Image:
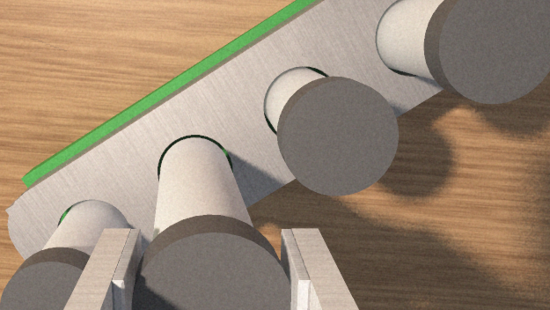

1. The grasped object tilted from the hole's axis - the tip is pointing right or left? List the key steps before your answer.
Tip at (195, 171)
50 mm back along its center line: (199, 207)
If it were straight, that would be at (192, 209)
The difference has a component of 6.7 px right
At about 3.31 px/mm, that's 6.7 / 3.31 = 2.0 mm
Its rear end leans asin(2.0 / 50) = 2° that way, so its tip points left
So: Left

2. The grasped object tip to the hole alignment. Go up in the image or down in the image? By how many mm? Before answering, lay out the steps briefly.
Tip at (195, 171), hole at (195, 172)
Gap along the axis ≈ 0.7 mm
Pushed straight in, it lands at (195, 170)
Its miss has a component of 1.3 px up in the image
Scale that way ≈ 2.58 px/mm
Offset = 1.3 / 2.58 = 0.5 mm
So: Down, 0.5 mm

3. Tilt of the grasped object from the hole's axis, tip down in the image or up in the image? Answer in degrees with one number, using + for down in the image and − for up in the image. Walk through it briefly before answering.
Tip at (195, 171)
50 mm back along its center line: (199, 207)
If it were straight, that would be at (192, 209)
The difference has a component of 2.2 px up in the image
At about 3.18 px/mm, that's 2.2 / 3.18 = 0.7 mm
Its rear end leans asin(0.7 / 50) = 1° that way, so its tip points down in the image
So: 1

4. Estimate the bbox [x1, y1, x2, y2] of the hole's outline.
[157, 134, 232, 208]

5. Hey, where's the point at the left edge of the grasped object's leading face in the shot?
(164, 171)

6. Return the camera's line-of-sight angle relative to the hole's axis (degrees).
13°

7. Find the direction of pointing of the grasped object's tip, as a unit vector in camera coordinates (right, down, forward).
[-0.05, -0.26, 0.96]

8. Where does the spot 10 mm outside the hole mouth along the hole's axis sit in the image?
(194, 178)
